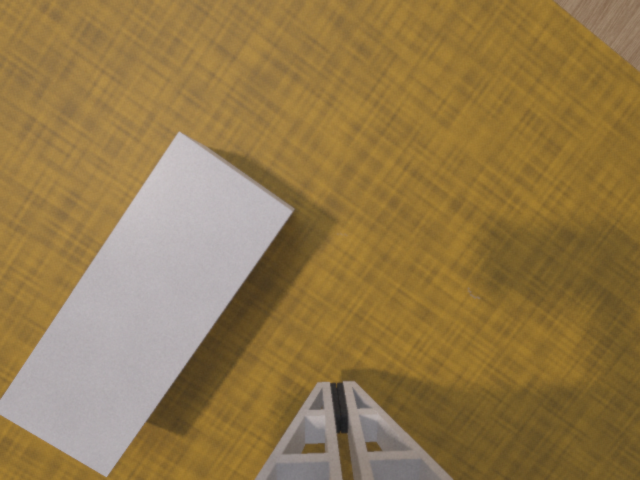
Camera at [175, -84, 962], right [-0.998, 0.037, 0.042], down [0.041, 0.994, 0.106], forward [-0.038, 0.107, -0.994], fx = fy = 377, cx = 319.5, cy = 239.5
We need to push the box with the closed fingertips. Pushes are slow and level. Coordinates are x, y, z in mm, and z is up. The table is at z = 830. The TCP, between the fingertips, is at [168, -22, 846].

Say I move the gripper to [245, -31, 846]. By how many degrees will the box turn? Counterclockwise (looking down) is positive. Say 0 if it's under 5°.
-29

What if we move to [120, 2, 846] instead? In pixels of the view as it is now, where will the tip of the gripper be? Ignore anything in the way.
[478, 449]
